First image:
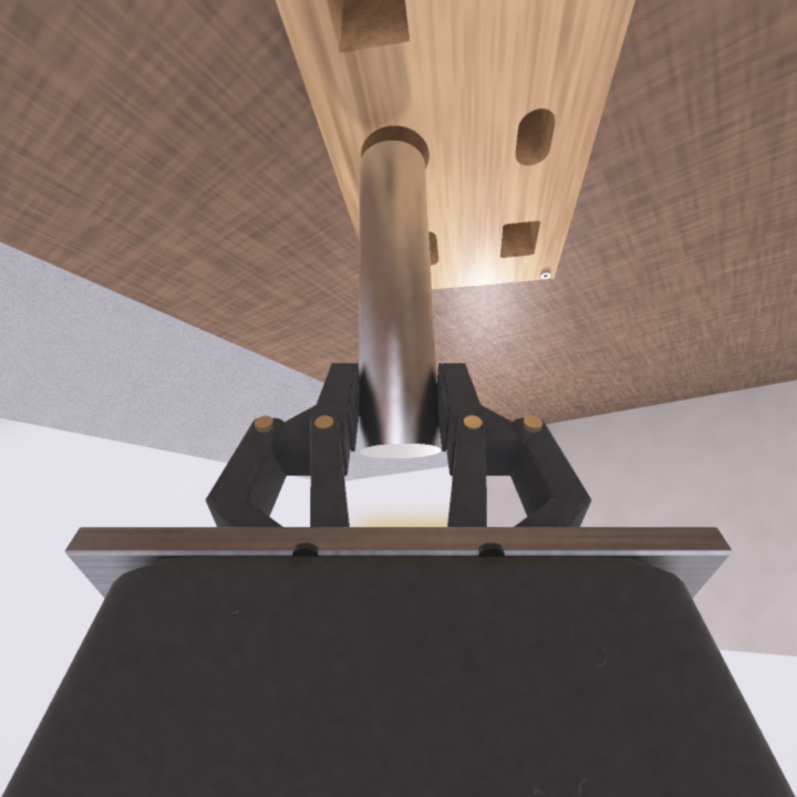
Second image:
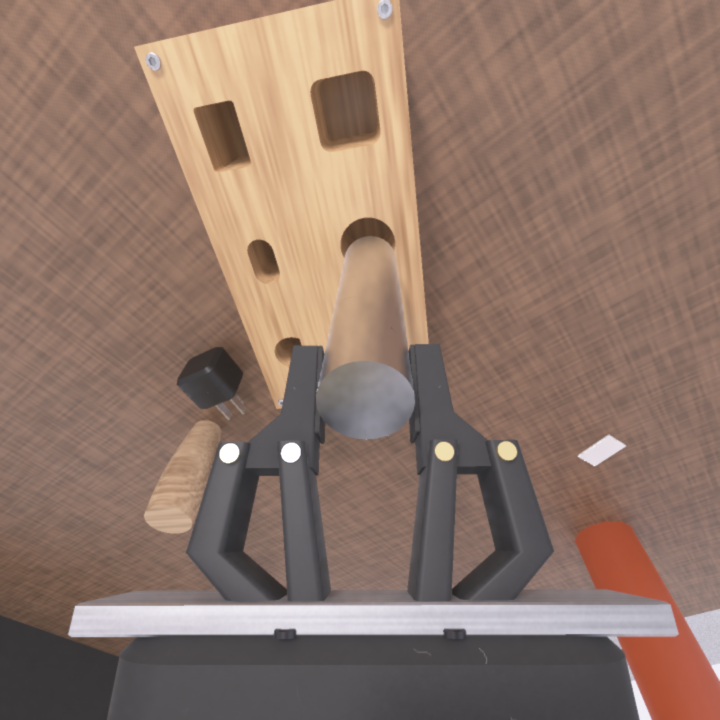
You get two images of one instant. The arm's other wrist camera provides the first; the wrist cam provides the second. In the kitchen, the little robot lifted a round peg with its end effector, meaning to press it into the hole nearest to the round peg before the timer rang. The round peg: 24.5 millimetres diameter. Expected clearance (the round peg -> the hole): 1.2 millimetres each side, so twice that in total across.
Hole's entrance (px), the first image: (394, 157)
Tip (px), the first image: (392, 168)
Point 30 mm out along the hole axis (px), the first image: (394, 218)
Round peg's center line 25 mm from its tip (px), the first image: (393, 224)
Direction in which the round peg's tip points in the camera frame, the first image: [-0.03, -0.96, 0.29]
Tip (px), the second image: (370, 262)
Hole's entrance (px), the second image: (367, 245)
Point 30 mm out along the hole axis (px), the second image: (368, 270)
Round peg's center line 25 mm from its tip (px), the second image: (369, 281)
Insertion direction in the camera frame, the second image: [0.01, -0.58, 0.81]
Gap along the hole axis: 10.6 mm
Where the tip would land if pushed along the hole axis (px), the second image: (369, 254)
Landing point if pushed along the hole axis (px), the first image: (392, 147)
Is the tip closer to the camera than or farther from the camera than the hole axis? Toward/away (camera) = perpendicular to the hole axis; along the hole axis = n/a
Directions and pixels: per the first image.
Closer
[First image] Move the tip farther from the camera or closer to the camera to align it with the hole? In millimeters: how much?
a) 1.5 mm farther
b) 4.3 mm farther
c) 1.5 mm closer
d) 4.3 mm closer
b
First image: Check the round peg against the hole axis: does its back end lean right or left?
Right
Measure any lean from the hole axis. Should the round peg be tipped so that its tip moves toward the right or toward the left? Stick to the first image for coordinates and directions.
Its tip should move toward the right.
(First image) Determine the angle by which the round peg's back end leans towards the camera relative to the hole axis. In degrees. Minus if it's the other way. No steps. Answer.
-3
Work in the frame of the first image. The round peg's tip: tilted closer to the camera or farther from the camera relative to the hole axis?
Closer
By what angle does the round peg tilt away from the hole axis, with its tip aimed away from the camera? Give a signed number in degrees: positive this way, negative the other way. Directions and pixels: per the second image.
3
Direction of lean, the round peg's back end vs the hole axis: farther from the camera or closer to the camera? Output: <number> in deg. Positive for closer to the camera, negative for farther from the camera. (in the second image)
3
